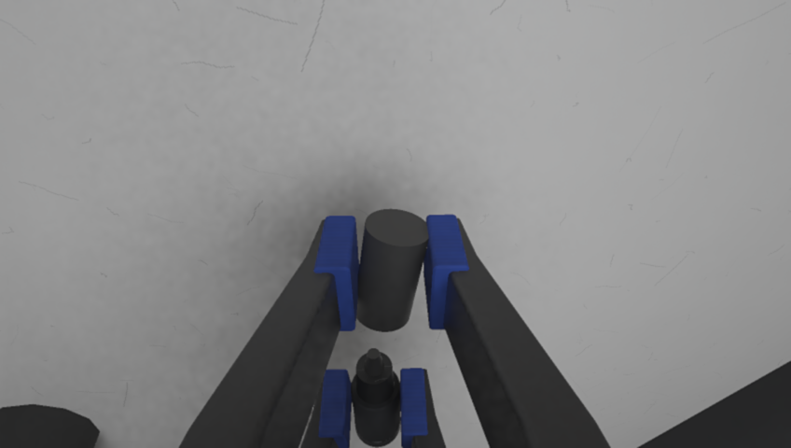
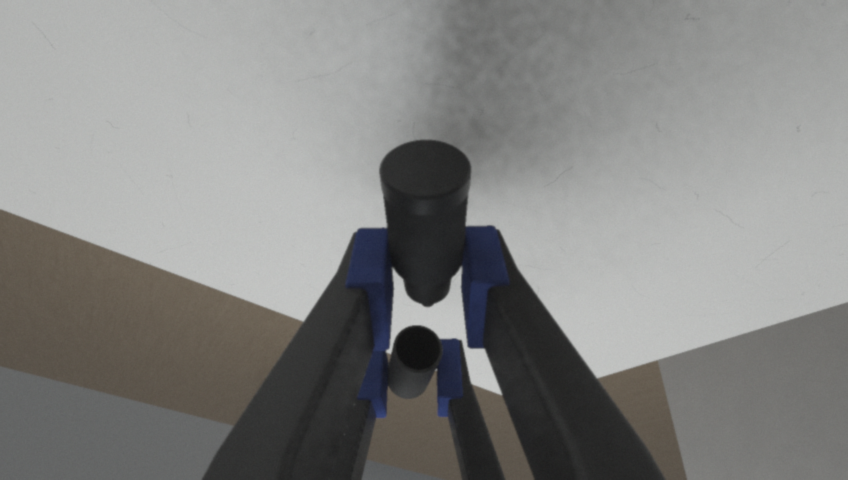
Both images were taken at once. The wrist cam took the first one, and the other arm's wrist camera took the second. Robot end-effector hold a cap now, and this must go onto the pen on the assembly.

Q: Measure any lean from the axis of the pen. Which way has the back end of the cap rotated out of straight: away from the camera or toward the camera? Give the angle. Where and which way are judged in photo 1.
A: Away from the camera, 4.5°
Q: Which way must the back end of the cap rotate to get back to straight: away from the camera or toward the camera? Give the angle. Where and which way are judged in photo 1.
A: Toward the camera, 4.5°
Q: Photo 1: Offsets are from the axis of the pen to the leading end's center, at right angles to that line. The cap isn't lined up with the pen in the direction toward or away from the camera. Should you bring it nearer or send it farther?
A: Farther
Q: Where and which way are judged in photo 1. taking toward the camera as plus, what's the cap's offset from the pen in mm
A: +2.5 mm
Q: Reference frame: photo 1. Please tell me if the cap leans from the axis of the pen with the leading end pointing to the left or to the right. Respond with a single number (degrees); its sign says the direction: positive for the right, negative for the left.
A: -9.4
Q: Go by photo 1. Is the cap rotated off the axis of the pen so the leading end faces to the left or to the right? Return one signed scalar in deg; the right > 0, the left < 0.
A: -9.4
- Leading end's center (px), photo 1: (381, 310)
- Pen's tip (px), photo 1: (373, 353)
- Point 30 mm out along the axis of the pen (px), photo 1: (369, 296)
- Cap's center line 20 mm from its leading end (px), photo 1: (391, 259)
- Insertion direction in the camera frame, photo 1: [0.00, 0.78, 0.62]
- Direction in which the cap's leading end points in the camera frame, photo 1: [-0.15, 0.83, 0.54]
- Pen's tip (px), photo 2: (427, 301)
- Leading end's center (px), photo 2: (418, 347)
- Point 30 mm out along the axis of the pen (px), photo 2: (428, 346)
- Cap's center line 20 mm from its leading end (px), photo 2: (411, 367)
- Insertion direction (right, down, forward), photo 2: [-0.02, -0.65, -0.76]
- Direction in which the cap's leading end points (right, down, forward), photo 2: [0.14, -0.58, -0.80]
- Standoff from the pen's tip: 26.0 mm
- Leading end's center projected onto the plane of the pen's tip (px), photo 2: (415, 308)
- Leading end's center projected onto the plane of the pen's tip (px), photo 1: (383, 359)
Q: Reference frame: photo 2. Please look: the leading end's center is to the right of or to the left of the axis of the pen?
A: Left
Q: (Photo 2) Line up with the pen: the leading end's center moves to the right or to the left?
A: Right
